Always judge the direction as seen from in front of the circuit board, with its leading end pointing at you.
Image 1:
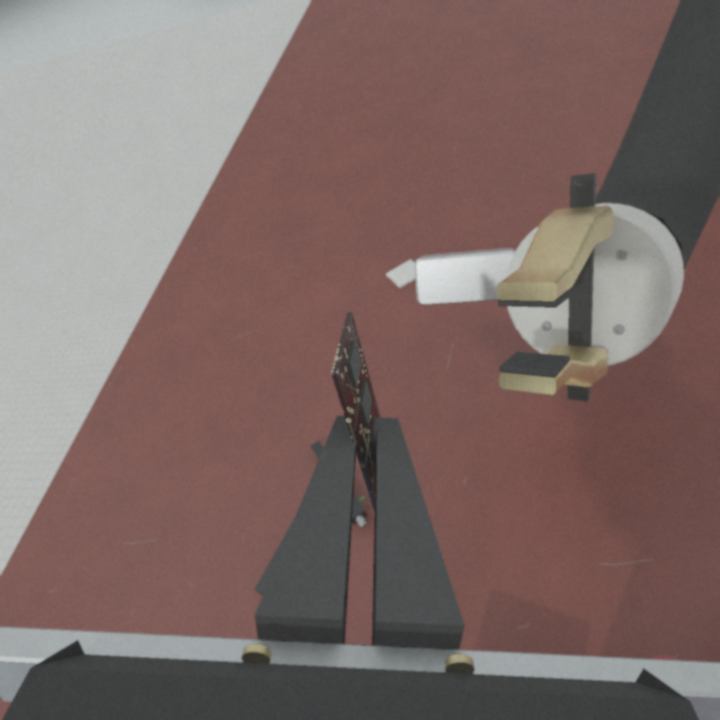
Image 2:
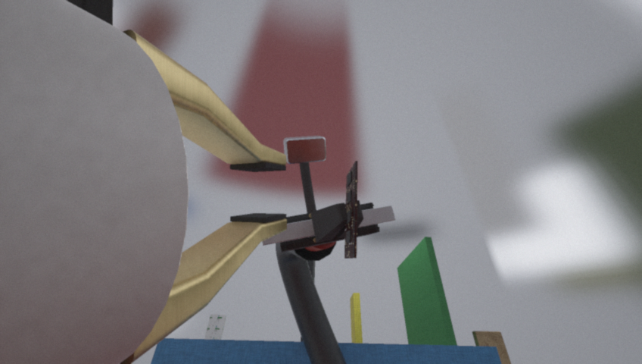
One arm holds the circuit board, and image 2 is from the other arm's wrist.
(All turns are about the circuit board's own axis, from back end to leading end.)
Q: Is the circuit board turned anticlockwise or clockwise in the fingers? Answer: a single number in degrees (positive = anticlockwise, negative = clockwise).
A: -14
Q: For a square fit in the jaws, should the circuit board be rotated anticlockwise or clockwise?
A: Anticlockwise
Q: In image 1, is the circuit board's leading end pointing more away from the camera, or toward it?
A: Away
